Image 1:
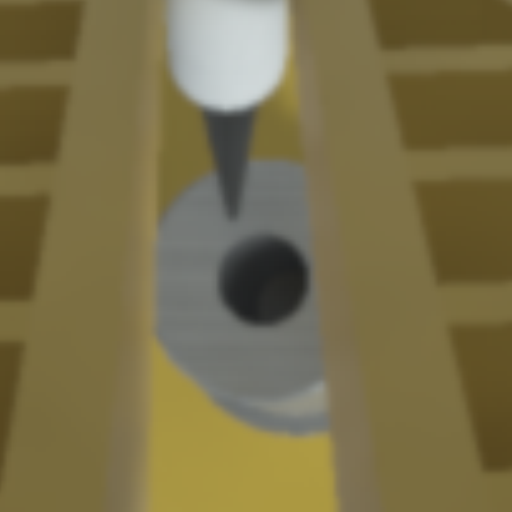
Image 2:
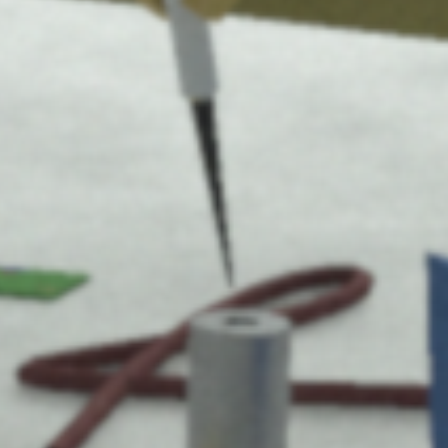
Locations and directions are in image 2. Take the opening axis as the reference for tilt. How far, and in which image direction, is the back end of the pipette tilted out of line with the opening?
10.6° to the left

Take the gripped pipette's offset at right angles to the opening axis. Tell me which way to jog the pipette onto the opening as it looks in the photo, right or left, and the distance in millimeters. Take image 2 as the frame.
Right, 2.2 millimeters

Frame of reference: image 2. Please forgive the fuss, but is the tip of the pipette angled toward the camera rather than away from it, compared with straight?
No

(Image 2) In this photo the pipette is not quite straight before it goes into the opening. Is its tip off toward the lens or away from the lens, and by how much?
Away from the lens, 3.1°

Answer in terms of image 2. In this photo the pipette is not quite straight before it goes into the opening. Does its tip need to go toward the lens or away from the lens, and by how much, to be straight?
Toward the lens, 3.1°

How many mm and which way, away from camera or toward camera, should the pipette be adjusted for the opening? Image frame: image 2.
4.6 mm away from the camera.

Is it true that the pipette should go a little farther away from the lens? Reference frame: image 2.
Yes

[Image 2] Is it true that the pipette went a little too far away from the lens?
No
